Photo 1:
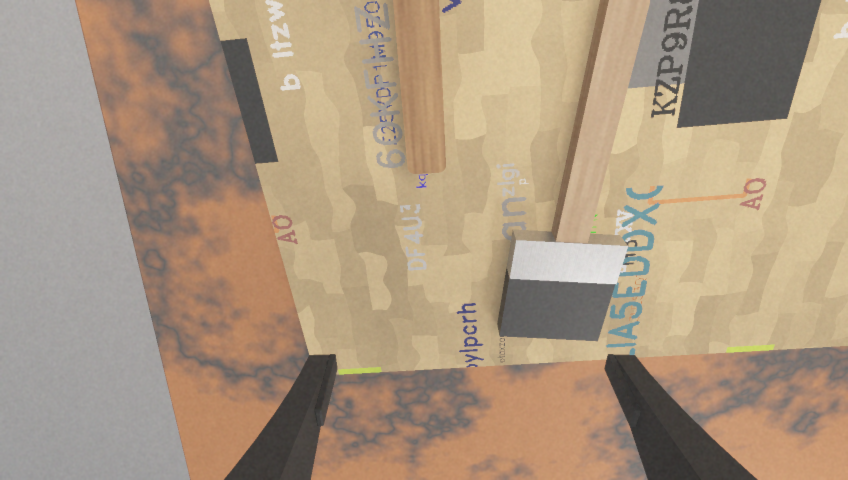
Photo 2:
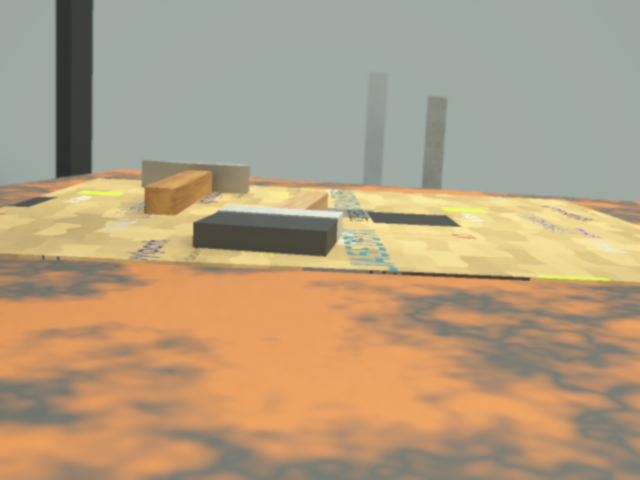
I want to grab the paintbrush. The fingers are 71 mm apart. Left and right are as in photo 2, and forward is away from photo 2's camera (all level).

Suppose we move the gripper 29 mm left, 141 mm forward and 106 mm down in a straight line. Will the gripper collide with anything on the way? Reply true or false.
false
